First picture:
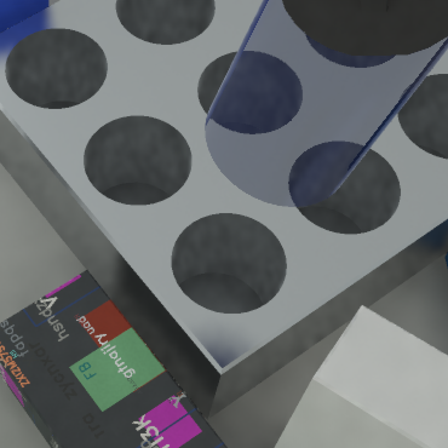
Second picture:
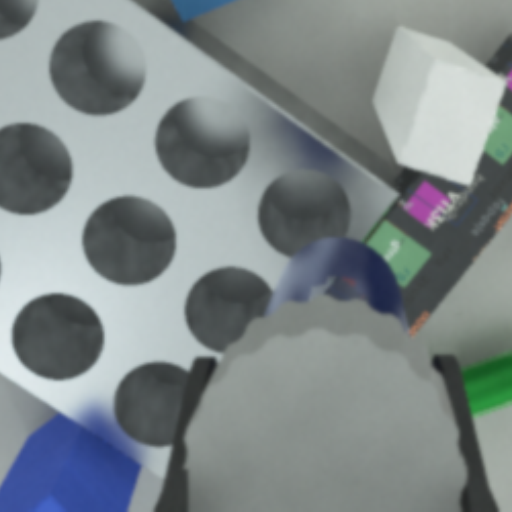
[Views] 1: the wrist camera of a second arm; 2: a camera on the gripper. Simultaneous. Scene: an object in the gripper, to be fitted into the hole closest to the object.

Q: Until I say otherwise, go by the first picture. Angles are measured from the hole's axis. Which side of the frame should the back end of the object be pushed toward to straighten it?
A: Left

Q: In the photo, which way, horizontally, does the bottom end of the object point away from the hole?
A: Left

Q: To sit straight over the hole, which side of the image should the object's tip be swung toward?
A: Right

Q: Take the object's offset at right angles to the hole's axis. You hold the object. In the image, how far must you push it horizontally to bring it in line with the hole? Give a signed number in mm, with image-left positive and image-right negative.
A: +3.4 mm

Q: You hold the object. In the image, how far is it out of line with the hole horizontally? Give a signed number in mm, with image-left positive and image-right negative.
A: -3.4 mm

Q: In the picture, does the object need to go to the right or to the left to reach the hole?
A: It needs to go to the left.

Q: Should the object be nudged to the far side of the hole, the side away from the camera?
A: Yes

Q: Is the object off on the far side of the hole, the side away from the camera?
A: No

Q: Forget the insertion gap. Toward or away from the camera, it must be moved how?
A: Away from the camera

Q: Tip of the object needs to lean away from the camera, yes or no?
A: Yes

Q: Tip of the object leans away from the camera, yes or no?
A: No
